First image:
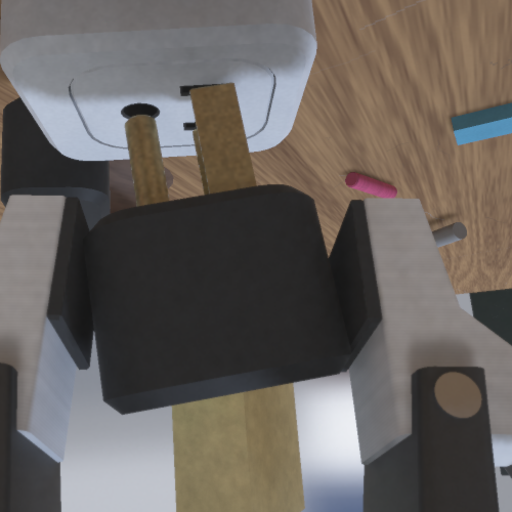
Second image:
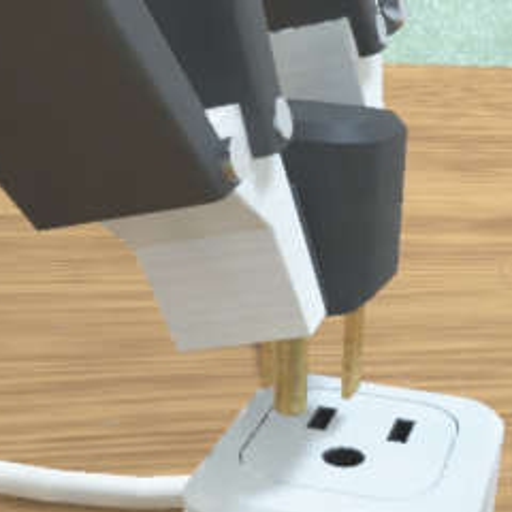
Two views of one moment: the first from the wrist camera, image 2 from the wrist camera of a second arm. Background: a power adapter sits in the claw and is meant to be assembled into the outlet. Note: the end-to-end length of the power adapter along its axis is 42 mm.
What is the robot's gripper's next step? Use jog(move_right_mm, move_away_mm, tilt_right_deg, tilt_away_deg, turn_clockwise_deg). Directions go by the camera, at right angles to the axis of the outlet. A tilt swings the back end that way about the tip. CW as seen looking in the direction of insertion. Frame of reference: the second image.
jog(8.0, -2.7, -1, -7, 0)
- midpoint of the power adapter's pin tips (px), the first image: (178, 114)
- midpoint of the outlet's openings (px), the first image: (175, 110)
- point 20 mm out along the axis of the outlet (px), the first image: (181, 225)
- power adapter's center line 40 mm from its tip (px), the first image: (227, 382)
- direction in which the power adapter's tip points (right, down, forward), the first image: [-0.18, -0.95, 0.26]
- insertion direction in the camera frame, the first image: [-0.06, -0.97, 0.25]
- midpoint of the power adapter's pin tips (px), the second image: (301, 399)
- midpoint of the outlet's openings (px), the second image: (353, 439)
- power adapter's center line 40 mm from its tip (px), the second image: (311, 122)
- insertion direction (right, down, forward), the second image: [-0.08, 0.86, 0.51]
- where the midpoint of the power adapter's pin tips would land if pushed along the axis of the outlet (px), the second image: (300, 428)
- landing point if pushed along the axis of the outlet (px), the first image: (176, 84)
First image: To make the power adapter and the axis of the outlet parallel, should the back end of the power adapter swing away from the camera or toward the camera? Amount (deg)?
away, 1 degree
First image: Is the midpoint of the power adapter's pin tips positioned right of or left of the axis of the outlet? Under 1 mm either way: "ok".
ok
